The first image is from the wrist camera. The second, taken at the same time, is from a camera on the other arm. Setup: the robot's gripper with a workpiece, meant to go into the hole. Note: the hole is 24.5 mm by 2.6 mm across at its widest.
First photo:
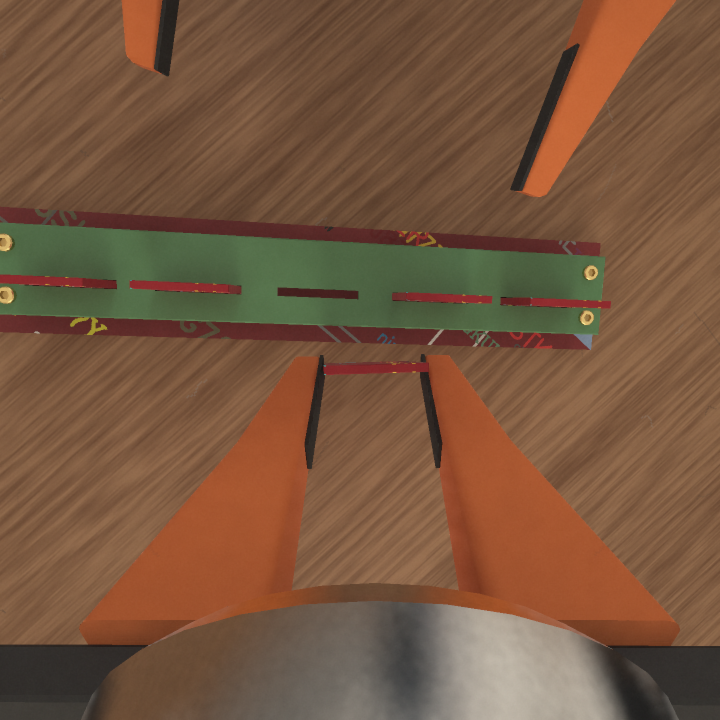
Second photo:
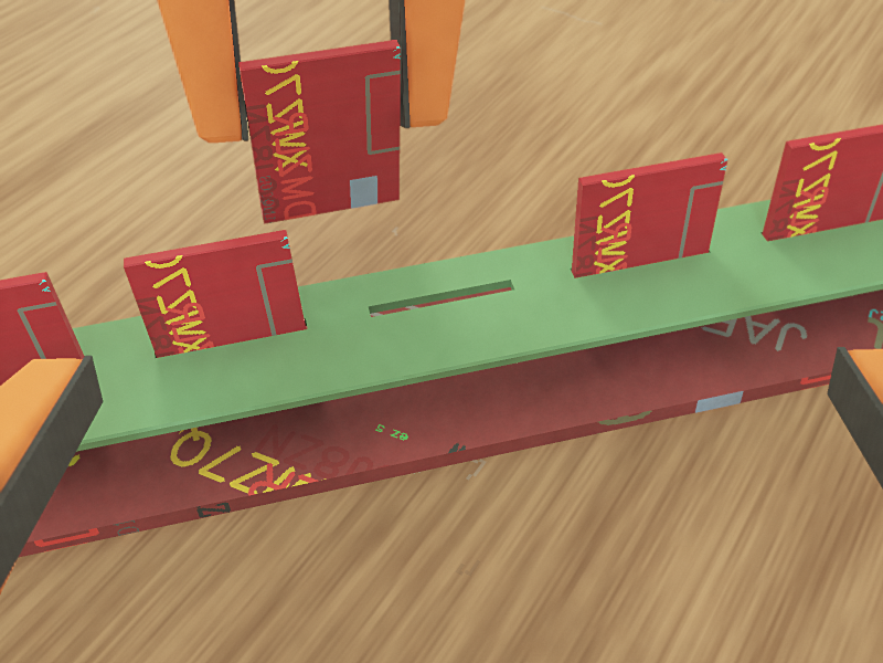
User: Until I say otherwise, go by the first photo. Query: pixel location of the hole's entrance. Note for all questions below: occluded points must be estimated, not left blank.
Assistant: [318, 293]
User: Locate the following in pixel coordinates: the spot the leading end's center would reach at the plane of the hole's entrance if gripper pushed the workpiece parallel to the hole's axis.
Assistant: [363, 362]
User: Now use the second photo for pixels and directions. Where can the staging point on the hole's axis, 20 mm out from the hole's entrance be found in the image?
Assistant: [436, 202]
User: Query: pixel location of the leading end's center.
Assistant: [331, 208]
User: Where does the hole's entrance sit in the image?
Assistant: [441, 298]
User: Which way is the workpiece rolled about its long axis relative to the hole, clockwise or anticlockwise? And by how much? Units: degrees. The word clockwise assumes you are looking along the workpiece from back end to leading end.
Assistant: Anticlockwise, 3°
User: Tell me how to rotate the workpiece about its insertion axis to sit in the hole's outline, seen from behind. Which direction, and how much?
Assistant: Clockwise, 3 degrees
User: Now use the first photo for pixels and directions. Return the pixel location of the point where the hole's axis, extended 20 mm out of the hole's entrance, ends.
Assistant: [319, 292]
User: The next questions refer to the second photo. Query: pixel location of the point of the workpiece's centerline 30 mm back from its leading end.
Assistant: [321, 65]
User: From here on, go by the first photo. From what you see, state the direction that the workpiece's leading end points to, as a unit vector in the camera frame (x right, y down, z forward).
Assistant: [-0.07, 0.02, 1.00]
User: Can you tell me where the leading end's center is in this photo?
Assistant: [365, 365]
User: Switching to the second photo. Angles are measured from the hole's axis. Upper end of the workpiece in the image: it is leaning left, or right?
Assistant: right
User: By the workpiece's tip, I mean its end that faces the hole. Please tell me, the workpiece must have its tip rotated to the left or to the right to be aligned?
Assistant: To the right.
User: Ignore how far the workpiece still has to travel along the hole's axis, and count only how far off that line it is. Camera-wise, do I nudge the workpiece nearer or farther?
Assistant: nearer
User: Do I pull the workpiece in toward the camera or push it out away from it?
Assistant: Pull it in toward the camera, 19.0 mm.
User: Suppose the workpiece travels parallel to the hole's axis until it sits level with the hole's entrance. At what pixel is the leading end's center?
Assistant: [335, 235]
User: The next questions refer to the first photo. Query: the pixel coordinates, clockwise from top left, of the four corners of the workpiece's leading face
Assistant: [325, 363], [405, 361], [406, 368], [325, 370]
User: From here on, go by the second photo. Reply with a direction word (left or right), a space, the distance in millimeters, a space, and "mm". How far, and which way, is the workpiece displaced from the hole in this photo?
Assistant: left 17.0 mm
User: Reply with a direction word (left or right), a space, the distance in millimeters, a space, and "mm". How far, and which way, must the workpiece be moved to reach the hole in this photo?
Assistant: right 17.0 mm
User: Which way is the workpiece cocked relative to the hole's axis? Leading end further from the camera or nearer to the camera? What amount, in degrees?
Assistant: Further, 7°
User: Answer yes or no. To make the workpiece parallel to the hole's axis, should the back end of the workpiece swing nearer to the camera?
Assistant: No
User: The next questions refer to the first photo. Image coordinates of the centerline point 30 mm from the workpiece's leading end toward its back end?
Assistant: [376, 368]
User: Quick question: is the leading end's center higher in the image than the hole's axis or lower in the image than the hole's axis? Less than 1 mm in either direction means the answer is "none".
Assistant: Lower
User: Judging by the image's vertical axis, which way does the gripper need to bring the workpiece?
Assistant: Up
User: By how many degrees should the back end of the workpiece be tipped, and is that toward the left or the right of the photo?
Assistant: 3°, toward the right.
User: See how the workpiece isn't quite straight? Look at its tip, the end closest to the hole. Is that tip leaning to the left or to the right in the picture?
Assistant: Right
